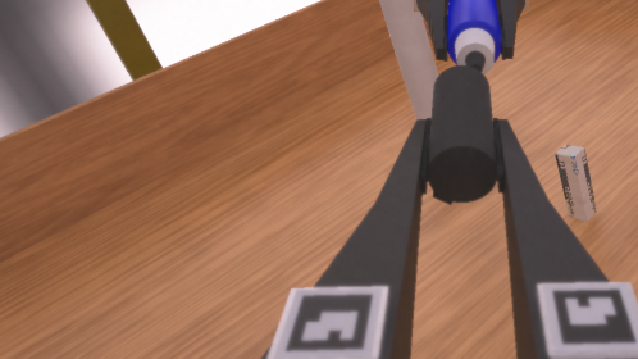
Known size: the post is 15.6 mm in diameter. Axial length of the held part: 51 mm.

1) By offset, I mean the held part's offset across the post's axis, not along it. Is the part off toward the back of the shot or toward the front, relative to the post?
Toward the back
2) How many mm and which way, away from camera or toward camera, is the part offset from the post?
3.5 mm away from the camera.
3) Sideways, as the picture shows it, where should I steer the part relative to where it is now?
Further right
